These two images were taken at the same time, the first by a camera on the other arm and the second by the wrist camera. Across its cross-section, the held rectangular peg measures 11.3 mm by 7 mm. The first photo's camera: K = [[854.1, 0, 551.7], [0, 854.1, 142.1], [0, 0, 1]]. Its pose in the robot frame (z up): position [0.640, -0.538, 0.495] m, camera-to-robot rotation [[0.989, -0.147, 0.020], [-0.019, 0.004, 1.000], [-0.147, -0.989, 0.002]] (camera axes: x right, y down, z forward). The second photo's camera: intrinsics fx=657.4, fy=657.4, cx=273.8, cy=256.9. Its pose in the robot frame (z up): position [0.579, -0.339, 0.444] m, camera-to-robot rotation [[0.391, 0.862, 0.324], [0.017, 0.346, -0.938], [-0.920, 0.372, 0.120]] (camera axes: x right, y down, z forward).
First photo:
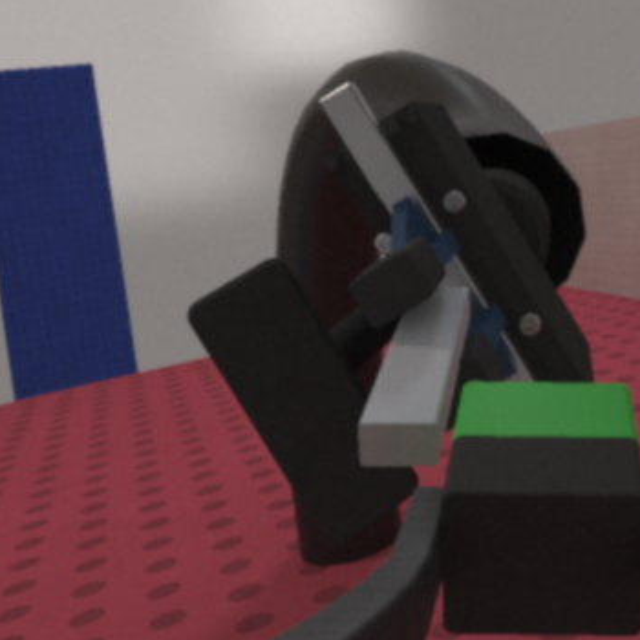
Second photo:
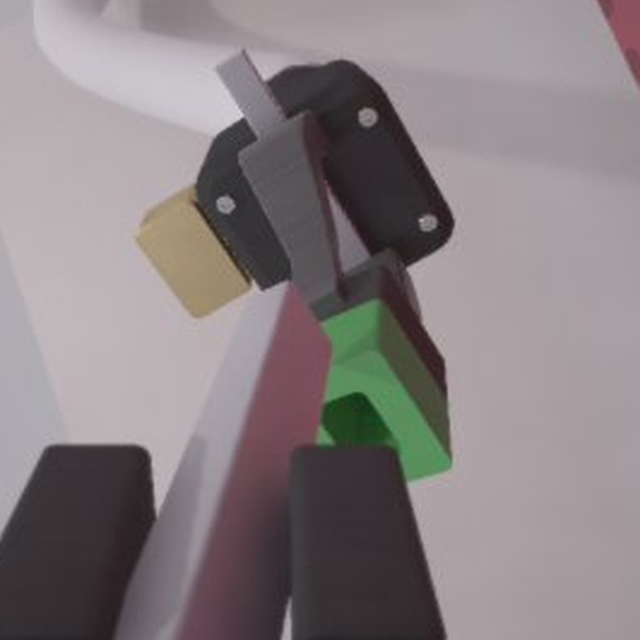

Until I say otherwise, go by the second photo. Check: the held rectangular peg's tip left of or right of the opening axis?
left
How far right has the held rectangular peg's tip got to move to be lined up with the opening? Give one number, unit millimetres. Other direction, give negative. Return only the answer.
11
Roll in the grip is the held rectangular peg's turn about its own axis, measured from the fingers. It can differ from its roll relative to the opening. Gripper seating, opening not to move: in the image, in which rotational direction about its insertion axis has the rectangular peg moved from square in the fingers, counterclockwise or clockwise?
Counterclockwise
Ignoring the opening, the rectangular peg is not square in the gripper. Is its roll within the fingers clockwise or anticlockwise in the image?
Anticlockwise
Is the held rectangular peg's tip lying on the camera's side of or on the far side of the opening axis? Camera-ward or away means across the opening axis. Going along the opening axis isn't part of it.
camera's side
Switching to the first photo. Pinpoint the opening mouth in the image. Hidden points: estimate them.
[545, 443]
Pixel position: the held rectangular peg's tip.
[398, 444]
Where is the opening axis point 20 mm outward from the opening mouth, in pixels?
[546, 372]
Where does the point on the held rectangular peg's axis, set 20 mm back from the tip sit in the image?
[419, 374]
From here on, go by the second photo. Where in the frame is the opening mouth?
[358, 431]
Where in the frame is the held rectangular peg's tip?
[290, 323]
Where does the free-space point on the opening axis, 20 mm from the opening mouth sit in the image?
[345, 551]
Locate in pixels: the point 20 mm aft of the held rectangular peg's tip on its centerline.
[258, 433]
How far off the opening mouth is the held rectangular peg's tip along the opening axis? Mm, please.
3 mm
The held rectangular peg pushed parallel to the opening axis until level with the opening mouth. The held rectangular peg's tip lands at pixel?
[293, 313]
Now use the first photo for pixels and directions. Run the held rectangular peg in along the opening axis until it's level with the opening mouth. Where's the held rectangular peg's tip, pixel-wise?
[395, 455]
